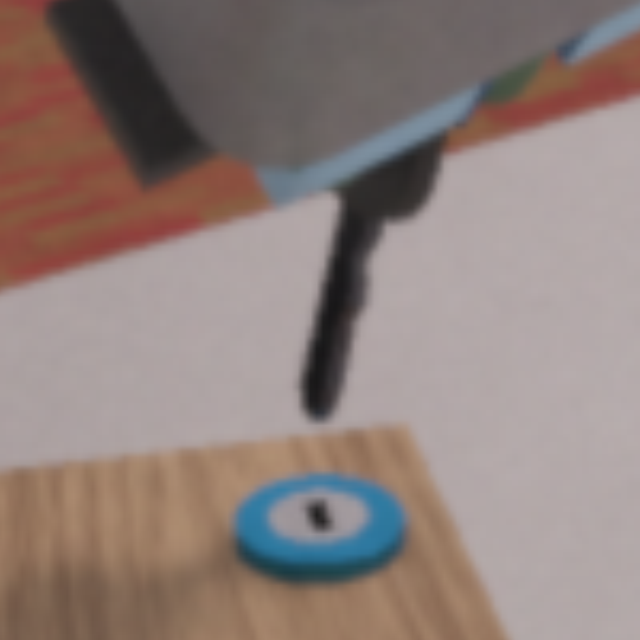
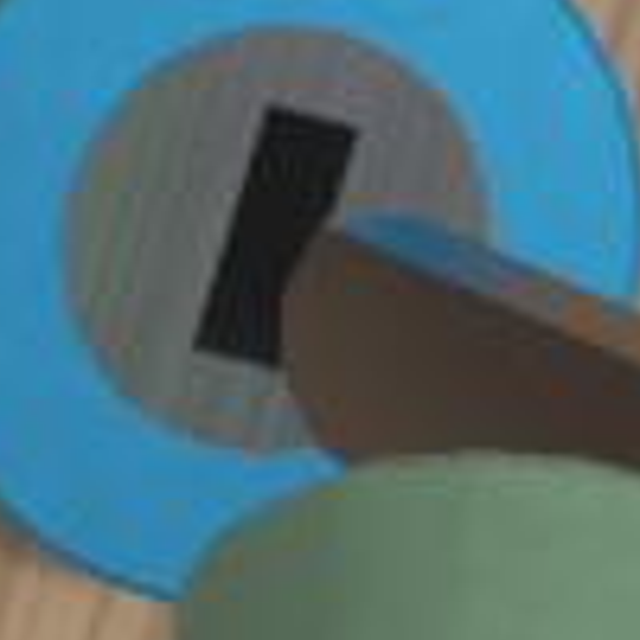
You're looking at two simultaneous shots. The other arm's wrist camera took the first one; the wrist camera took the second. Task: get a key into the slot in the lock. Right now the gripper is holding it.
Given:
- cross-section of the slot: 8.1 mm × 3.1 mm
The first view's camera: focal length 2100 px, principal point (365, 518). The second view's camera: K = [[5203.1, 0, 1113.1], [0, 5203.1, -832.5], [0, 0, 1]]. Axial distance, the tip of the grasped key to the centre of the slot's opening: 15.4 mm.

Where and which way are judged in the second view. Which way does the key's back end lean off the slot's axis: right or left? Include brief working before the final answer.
Tip at (326, 333)
10 mm back along its center line: (460, 399)
If it were straight, that would be at (364, 404)
The difference has a component of 98.4 px right
At about 36.75 px/mm, that's 98.4 / 36.75 = 2.7 mm
Its back end leans asin(2.7 / 10) = 16° that way, so its tip points left
Answer: Right
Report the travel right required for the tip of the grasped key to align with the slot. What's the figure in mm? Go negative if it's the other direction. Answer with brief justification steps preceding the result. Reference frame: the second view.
Tip at (326, 333), slot at (276, 237)
Gap along the axis ≈ 15.4 mm
Pushed straight in, it lands at (276, 239)
Its miss has a component of 0.3 px right
Scale that way ≈ 31.61 px/mm
Offset = 0.3 / 31.61 = 0.0 mm
Answer: 0.0
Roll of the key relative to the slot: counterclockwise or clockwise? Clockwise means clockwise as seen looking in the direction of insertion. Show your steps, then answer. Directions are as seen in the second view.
Across its tip, its midline runs from (325, 373) to (326, 293)
Matched to the slot, that would run from (314, 372) to (337, 294)
So it's rolled about 17° counterclockwise
Answer: Counterclockwise
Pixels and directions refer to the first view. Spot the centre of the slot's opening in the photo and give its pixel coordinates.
(318, 515)
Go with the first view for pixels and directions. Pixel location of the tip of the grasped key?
(315, 417)
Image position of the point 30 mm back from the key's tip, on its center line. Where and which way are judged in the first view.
(365, 204)
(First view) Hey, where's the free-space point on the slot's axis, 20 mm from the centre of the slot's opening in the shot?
(314, 386)
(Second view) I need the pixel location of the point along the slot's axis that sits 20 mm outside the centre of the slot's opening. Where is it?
(342, 363)
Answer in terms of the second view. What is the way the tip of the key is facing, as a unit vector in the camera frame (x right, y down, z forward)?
[-0.50, 0.01, 0.87]
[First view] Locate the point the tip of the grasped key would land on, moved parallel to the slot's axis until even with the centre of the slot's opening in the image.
(319, 516)
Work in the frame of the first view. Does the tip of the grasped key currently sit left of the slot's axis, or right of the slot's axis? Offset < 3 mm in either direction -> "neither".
neither
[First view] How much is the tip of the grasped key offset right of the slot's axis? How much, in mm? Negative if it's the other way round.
0.0
